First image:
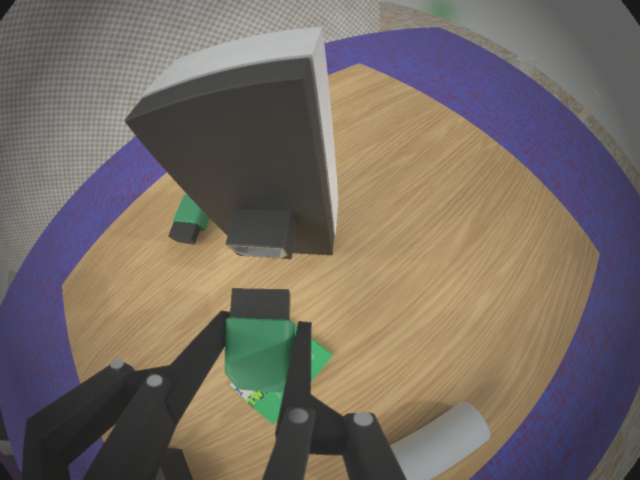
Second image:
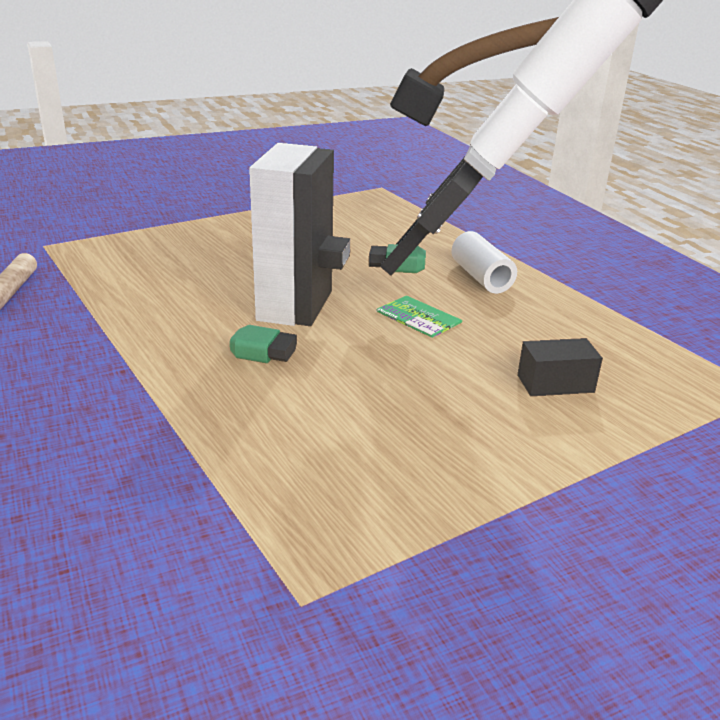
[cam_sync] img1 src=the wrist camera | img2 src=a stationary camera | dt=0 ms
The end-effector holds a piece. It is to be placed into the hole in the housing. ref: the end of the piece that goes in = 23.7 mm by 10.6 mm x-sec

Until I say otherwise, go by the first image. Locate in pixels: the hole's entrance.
(258, 252)
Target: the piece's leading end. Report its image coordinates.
(262, 291)
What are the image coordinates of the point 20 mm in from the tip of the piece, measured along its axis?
(260, 339)
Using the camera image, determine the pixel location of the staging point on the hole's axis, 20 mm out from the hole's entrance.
(250, 296)
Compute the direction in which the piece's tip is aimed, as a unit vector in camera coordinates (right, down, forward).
[-0.02, -0.91, 0.42]
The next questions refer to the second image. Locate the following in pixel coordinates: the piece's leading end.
(369, 256)
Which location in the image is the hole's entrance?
(346, 253)
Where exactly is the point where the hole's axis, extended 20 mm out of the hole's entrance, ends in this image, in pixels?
(373, 257)
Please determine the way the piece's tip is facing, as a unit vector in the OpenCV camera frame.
[-1.00, -0.07, 0.06]
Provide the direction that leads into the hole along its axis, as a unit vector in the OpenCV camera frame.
[-0.98, -0.14, 0.15]
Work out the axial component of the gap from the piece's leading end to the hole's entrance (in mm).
16.8
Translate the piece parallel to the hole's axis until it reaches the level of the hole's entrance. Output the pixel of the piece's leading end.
(347, 253)
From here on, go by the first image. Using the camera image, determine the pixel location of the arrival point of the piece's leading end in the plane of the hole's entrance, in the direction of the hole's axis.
(268, 254)
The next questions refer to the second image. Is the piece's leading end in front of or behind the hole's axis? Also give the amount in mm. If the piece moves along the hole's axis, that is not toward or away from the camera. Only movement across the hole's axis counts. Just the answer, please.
4.5 mm behind
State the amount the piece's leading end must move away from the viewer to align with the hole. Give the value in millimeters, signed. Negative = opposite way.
-4.5
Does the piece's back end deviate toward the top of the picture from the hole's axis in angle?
yes
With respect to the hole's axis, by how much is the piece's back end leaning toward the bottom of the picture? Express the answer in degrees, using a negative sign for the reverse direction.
-3.3
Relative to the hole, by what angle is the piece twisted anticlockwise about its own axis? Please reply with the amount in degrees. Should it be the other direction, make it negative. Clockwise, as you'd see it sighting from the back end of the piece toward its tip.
-7.4
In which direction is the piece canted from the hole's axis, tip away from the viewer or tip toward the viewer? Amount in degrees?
6.0 deg toward
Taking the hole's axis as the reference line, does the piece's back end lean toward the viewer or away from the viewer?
away
